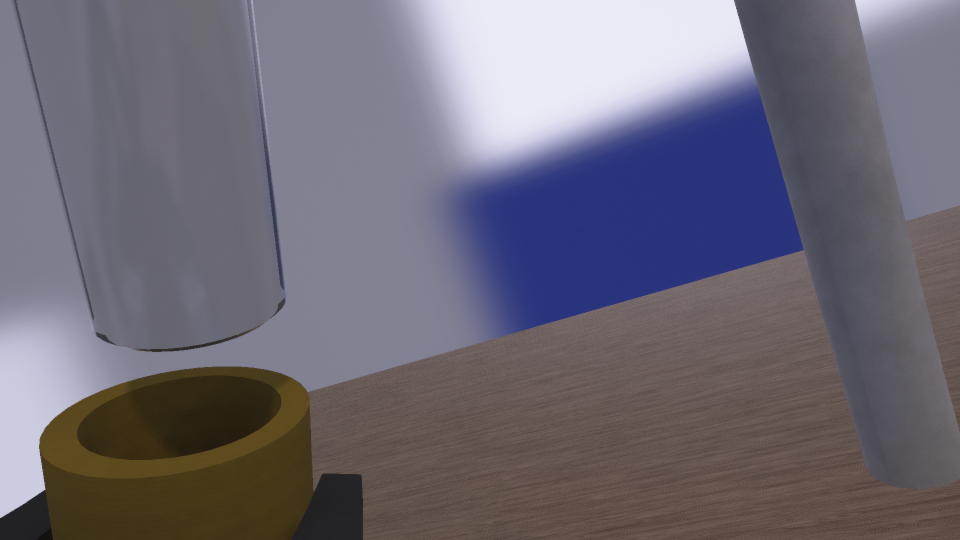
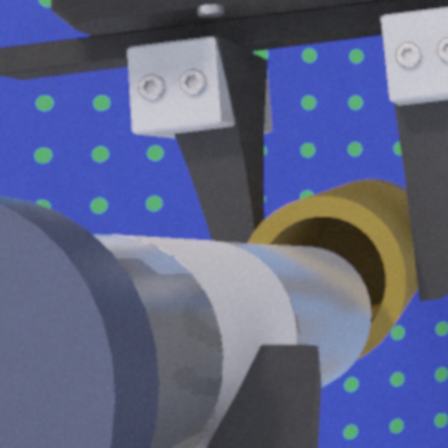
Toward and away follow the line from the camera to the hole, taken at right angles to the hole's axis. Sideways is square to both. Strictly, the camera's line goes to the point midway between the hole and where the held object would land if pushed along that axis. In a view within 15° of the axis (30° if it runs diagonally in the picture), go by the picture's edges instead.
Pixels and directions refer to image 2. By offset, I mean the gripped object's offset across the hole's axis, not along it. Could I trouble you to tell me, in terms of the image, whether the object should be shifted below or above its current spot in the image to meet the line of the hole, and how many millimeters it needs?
Above, 4 mm
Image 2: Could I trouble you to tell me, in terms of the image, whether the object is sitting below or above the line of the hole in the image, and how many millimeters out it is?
Below, 4 mm
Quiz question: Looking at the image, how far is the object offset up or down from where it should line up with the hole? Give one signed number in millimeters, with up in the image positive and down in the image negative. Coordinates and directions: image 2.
-4 mm
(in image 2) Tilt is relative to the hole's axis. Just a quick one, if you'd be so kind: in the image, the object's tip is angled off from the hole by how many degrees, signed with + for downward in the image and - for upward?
+9°
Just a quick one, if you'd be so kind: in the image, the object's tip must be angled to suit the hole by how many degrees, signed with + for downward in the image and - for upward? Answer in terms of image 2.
-9°
